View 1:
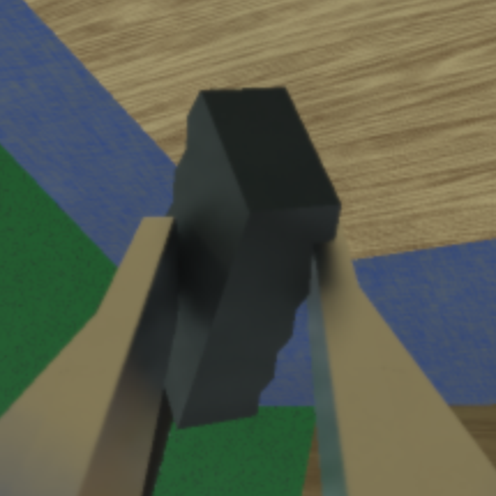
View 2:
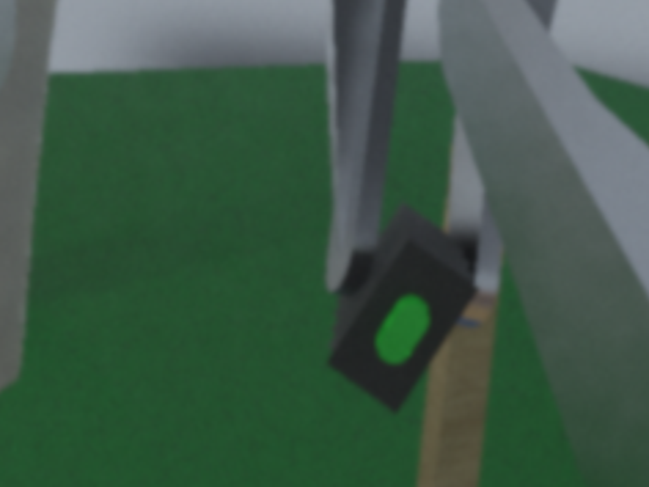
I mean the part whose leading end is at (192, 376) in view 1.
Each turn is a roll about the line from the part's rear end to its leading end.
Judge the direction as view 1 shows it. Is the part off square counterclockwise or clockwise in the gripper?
counterclockwise

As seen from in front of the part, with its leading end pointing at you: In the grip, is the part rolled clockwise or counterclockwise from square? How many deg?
19 degrees clockwise

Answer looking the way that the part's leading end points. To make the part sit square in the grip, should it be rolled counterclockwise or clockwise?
clockwise
